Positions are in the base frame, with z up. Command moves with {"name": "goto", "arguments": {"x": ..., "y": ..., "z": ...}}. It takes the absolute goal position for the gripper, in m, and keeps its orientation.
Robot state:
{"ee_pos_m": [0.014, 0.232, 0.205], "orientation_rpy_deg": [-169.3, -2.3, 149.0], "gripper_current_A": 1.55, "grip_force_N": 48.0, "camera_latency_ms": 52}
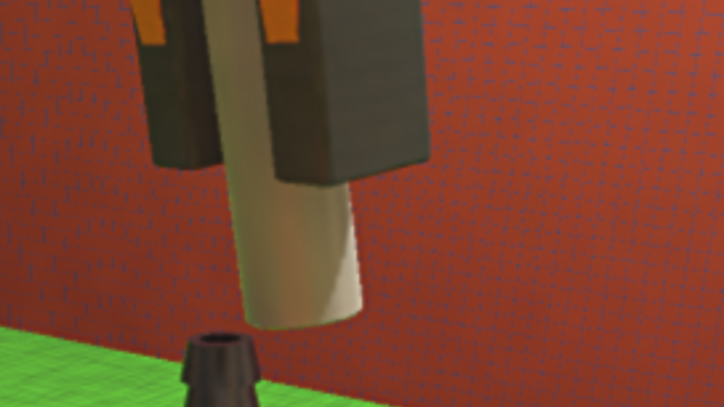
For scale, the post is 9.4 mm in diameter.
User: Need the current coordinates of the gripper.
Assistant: [0.014, 0.232, 0.205]

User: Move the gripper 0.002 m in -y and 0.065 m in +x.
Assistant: {"name": "goto", "arguments": {"x": 0.079, "y": 0.230, "z": 0.205}}
